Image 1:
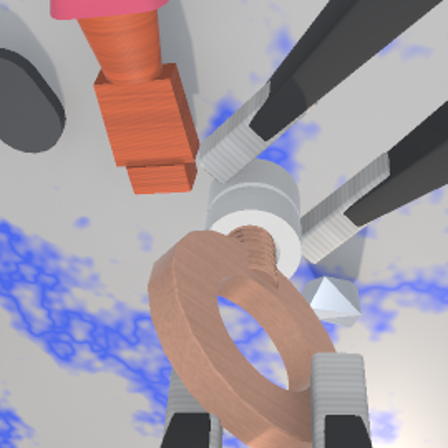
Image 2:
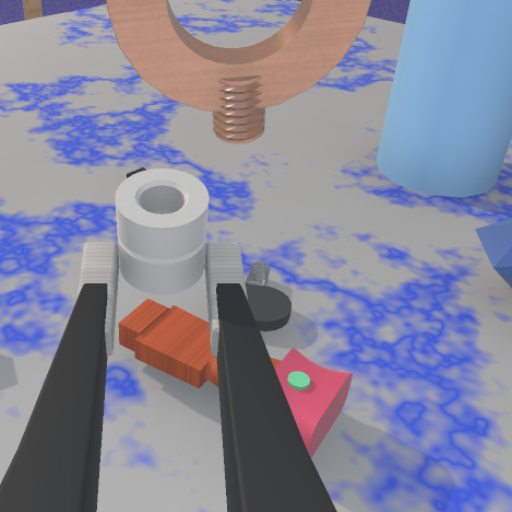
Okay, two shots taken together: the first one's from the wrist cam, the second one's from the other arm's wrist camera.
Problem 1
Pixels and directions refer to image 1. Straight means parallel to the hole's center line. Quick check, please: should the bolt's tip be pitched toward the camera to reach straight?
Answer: No

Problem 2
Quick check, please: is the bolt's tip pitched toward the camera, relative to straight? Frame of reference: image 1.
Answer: Yes

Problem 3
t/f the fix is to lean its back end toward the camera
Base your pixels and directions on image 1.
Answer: true

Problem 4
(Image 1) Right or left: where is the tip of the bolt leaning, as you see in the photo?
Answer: left

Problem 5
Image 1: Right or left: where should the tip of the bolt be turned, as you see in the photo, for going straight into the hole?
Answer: right

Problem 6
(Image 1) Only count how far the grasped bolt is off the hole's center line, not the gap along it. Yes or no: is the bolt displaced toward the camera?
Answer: Yes
